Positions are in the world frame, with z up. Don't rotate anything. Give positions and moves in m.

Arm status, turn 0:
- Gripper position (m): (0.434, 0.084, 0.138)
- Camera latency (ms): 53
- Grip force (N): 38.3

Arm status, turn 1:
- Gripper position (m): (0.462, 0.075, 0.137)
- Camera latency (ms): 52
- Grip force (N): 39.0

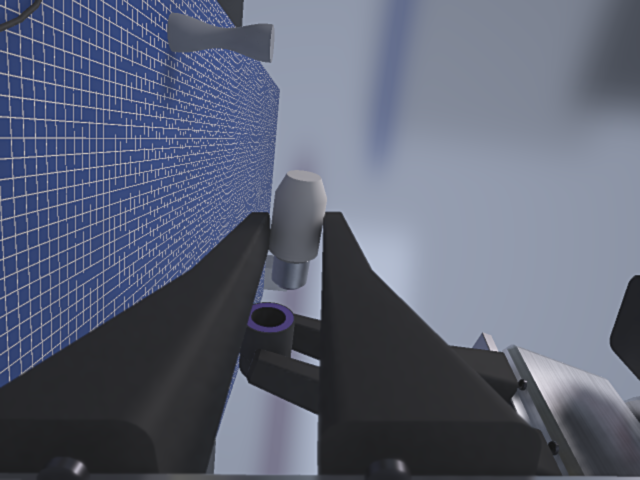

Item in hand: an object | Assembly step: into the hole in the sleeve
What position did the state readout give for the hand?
(0.462, 0.075, 0.137)
